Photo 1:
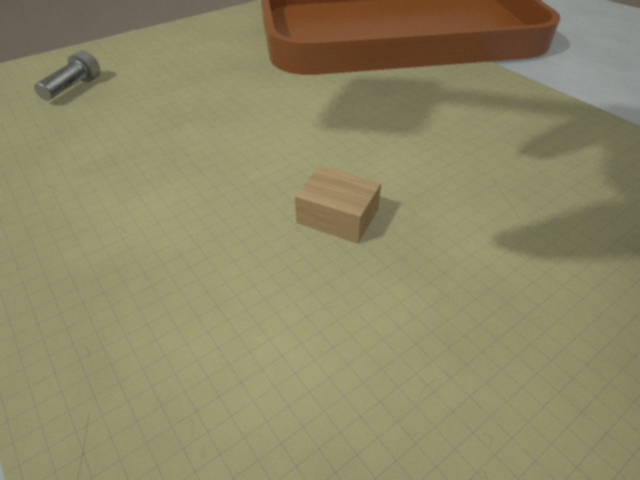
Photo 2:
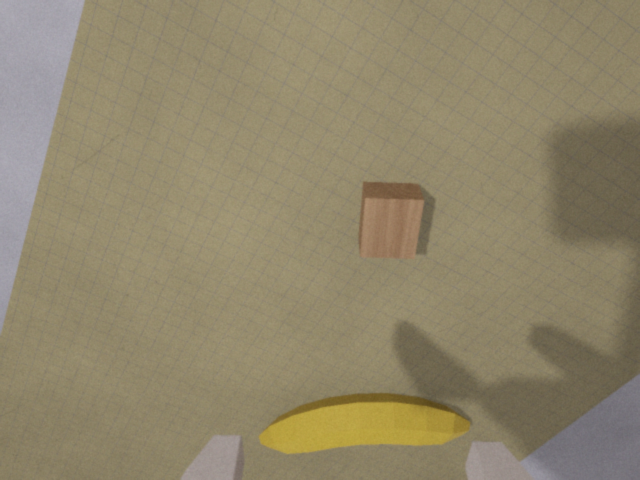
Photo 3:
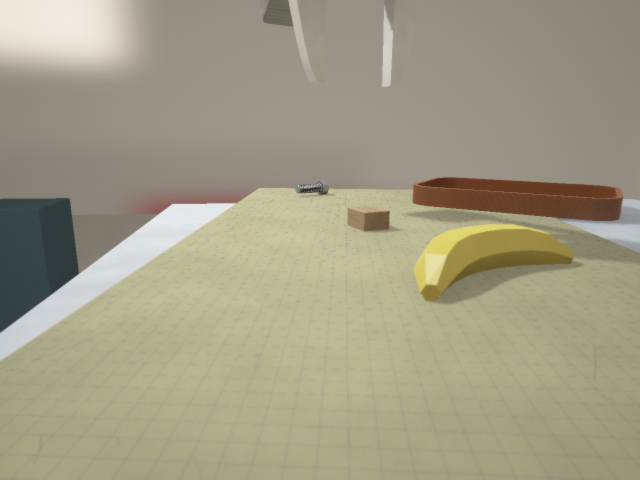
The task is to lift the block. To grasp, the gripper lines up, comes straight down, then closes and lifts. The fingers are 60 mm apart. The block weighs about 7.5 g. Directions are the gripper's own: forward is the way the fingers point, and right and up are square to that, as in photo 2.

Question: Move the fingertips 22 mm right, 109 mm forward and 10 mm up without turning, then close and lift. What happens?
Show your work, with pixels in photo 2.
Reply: Open fingertips: (328, 214) and (462, 217)
Their height above the table: 11 mm
Way in: clear.
The fingers overlap it by 5 mm from their tips.
Width at the pads: 24 mm
Once gripped, the pads press on it head-on.
Weight: about 7.5 g
Center of mass: (388, 220), 4 mm horizontally from the middle of where it's gripped
The pads can hold that.
Answer: It's held firmly, and lifts cleanly.
